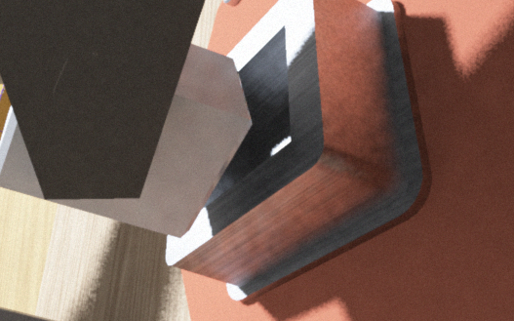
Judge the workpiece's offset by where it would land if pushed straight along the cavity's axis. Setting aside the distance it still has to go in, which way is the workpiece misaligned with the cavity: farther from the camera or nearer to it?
Nearer
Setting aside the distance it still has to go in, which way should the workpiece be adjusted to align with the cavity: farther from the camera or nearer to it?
Farther
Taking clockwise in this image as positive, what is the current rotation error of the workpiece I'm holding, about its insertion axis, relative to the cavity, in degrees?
-20.3°
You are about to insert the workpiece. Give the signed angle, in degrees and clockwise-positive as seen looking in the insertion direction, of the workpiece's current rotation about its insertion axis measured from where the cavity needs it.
-20.3°
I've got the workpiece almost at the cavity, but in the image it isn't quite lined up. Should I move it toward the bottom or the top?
top
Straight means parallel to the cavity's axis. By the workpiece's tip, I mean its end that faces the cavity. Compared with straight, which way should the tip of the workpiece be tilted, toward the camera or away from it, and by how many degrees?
Away from the camera, 5.9°
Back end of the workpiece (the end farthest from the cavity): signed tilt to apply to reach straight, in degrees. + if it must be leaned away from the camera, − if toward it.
-5.9°
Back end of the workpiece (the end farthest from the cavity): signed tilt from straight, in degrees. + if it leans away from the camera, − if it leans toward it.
5.9°
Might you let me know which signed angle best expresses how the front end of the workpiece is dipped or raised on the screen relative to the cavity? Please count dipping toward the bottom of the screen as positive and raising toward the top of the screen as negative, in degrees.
-3.2°
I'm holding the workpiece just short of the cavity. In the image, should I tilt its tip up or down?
Down
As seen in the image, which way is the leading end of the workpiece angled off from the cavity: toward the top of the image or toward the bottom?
top
